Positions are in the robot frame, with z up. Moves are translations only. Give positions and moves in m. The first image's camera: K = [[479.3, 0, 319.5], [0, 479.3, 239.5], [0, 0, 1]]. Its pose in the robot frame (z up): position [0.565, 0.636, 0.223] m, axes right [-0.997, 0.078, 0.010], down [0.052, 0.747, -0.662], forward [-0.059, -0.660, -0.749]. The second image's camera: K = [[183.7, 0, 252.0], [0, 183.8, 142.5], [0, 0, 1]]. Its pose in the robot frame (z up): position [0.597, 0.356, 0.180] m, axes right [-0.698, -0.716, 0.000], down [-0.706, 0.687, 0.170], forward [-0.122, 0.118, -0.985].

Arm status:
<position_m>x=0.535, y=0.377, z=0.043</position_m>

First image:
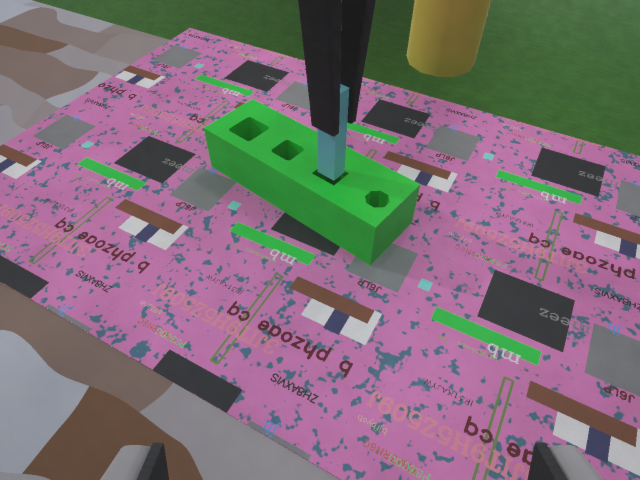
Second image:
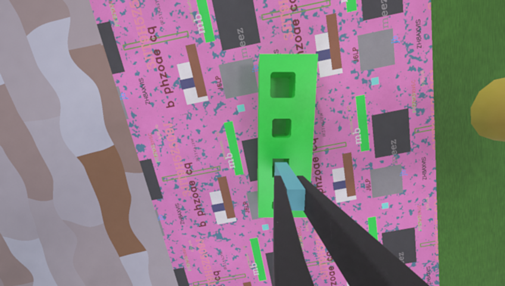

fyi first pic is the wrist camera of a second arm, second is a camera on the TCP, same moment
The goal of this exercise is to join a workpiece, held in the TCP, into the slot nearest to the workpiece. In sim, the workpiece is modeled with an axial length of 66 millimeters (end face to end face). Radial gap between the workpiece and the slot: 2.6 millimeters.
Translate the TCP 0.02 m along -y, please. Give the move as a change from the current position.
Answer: x=0.000, y=-0.020, z=0.000
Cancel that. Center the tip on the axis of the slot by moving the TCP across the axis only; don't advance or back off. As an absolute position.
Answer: x=0.535, y=0.376, z=0.043
